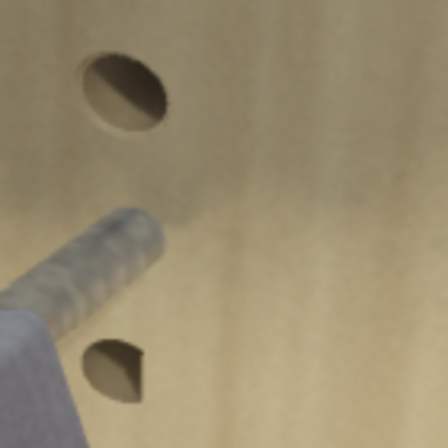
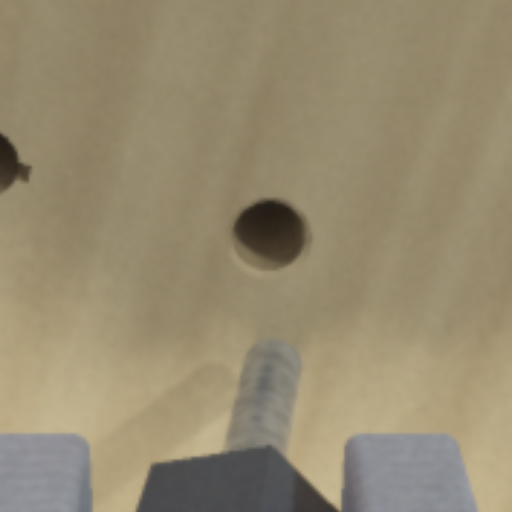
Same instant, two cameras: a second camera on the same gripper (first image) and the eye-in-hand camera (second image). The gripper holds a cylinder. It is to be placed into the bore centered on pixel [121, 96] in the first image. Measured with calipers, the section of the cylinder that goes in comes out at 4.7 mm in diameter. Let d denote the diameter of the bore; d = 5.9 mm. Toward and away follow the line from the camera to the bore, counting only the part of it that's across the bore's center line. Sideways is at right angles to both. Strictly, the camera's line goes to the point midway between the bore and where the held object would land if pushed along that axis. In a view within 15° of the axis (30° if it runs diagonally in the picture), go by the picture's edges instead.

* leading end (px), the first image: (136, 235)
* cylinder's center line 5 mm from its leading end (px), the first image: (93, 268)
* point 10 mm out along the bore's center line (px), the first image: (49, 153)
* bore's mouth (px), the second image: (269, 238)
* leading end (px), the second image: (272, 365)
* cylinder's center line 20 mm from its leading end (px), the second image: (245, 500)
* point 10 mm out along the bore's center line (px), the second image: (273, 290)
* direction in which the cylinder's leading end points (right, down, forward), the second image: [0.13, -0.50, 0.86]
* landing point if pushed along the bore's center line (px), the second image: (271, 343)
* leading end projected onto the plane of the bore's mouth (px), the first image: (160, 211)
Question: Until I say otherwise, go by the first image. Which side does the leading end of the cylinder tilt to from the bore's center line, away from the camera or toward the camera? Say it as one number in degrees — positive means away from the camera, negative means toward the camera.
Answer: -6
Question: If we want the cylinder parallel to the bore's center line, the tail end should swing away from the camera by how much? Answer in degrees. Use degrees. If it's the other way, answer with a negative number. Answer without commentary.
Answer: -6
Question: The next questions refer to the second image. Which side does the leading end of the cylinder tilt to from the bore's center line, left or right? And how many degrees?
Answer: right, 7°
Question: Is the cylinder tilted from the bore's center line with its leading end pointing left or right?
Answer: right
